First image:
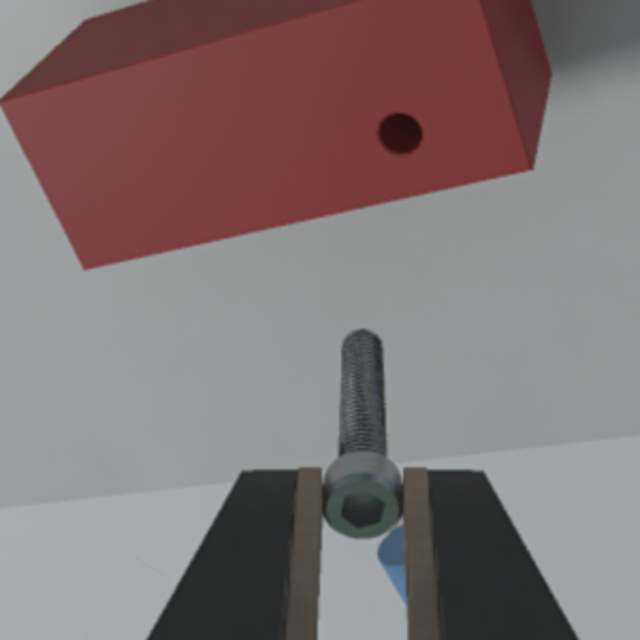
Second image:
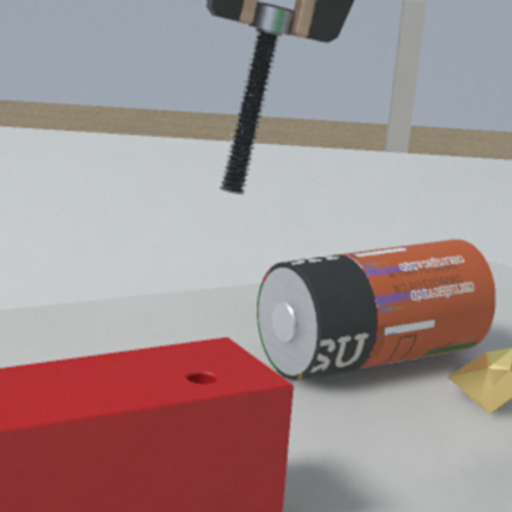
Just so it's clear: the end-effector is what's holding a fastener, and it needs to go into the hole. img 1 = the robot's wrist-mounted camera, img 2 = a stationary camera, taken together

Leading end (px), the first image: [362, 346]
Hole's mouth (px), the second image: [201, 377]

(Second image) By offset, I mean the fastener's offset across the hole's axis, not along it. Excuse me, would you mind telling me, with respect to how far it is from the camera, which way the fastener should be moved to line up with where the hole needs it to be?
Farther from the camera

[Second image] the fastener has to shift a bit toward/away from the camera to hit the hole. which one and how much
away, 8 mm
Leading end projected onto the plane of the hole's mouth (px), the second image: [219, 393]
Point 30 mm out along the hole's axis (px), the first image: [357, 240]
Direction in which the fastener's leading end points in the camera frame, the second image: [-0.21, 0.91, 0.36]

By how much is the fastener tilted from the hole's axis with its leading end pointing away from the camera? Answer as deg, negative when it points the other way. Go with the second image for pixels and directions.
-8.1

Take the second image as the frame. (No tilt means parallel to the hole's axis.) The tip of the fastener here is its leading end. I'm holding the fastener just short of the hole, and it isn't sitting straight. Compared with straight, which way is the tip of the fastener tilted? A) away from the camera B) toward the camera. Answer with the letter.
B
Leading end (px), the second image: [231, 191]
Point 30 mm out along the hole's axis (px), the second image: [209, 234]

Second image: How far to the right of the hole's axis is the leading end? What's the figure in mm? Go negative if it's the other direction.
4

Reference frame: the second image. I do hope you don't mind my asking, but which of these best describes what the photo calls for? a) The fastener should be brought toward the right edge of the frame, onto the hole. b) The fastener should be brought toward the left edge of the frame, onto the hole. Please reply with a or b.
b
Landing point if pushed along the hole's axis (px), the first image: [418, 188]
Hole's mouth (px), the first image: [400, 134]
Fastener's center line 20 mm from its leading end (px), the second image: [257, 79]

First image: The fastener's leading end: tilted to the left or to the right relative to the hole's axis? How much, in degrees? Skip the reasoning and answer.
8.7° left

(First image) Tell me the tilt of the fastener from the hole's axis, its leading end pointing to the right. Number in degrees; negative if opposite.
-8.7

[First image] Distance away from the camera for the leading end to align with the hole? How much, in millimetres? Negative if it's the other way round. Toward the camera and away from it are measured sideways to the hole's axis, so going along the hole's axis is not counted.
-7

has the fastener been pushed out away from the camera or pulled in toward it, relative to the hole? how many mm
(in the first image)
pushed out away from the camera, 7 mm

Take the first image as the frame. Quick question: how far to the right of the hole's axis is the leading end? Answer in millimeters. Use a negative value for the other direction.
5

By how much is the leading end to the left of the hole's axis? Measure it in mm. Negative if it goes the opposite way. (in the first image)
-5
